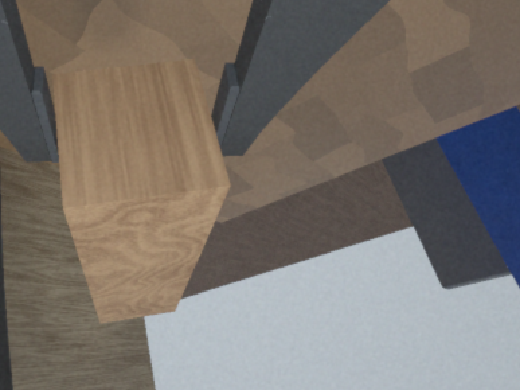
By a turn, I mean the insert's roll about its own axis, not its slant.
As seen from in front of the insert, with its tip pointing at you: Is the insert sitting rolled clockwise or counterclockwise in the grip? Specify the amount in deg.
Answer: clockwise, 7°
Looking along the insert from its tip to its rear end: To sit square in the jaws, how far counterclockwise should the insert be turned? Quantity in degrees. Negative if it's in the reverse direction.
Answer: 7
